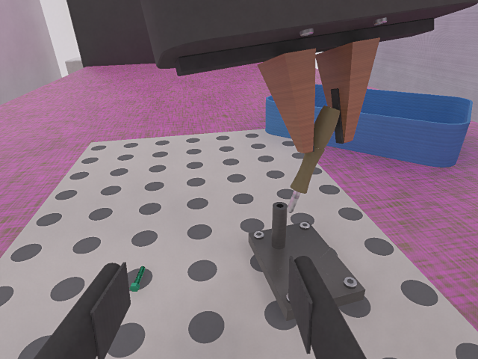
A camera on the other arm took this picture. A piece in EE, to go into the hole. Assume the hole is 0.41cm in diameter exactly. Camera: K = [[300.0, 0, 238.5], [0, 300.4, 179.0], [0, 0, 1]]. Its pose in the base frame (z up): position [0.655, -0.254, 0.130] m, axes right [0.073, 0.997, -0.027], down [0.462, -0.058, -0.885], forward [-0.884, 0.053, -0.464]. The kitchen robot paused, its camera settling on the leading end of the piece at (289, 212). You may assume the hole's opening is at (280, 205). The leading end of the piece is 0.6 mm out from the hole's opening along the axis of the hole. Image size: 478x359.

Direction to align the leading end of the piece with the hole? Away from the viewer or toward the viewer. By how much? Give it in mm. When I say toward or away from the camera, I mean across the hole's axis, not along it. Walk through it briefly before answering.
Tip at (289, 212), hole at (280, 205)
Gap along the axis ≈ 0.6 mm
Pushed straight in, it lands at (289, 213)
Its miss has a component of 6.6 px toward the viewer
Scale that way ≈ 0.98 px/mm
Offset = 6.6 / 0.98 = 6.7 mm
=> away, 6.7 mm
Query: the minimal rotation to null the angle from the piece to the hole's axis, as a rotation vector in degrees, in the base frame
[20, 7, 0]
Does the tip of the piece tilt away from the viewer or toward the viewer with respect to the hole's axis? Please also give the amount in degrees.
toward, 12°
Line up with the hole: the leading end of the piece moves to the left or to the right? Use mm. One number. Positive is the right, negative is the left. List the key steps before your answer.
Tip at (289, 212), hole at (280, 205)
Gap along the axis ≈ 0.6 mm
Pushed straight in, it lands at (289, 213)
Its miss has a component of 9.3 px to the right
Scale that way ≈ 1.8 px/mm
Offset = 9.3 / 1.8 = 5.2 mm
=> -5.2
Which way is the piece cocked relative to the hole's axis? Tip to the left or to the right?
left
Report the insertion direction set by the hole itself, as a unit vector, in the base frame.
[0.00, 0.00, -1.00]
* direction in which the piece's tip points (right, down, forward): [-0.30, 0.90, 0.31]
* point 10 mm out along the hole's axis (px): (280, 190)
